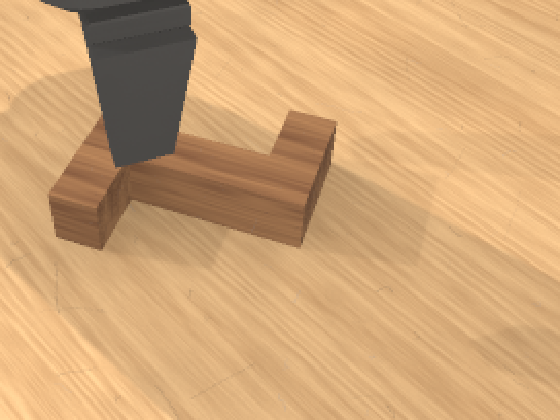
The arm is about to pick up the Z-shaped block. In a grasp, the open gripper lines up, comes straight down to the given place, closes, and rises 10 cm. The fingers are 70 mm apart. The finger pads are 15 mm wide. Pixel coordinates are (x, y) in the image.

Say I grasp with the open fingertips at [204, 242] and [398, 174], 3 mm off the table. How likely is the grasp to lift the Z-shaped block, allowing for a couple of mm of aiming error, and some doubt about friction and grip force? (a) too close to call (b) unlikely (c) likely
b
